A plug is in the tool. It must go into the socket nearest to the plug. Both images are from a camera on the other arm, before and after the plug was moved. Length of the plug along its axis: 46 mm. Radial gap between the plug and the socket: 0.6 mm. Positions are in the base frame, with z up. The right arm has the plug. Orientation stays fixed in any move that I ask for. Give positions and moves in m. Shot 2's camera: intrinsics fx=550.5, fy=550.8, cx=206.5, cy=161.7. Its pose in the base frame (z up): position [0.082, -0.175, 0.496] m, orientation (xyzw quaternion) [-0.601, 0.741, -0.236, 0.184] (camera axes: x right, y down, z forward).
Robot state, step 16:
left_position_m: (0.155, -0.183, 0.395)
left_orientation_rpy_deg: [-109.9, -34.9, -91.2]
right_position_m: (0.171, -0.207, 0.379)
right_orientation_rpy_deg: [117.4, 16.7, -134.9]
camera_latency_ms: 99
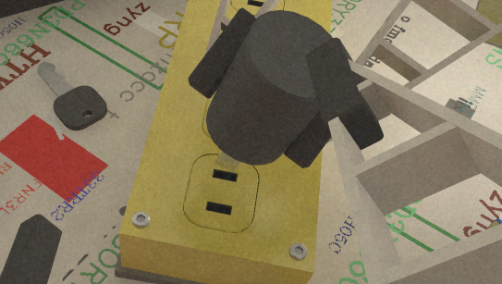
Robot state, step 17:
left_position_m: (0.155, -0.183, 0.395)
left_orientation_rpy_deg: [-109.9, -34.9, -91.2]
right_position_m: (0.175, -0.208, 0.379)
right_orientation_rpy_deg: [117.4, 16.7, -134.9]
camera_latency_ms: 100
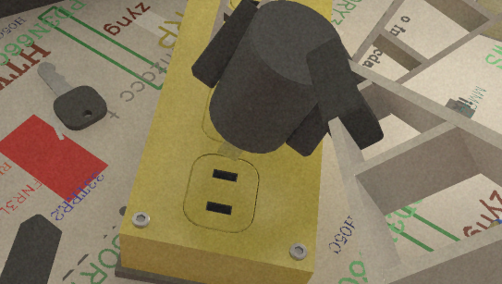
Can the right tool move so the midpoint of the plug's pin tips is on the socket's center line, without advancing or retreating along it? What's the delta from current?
(-0.007, 0.003, 0.000)

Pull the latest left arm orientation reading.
[-109.9, -34.9, -91.2]
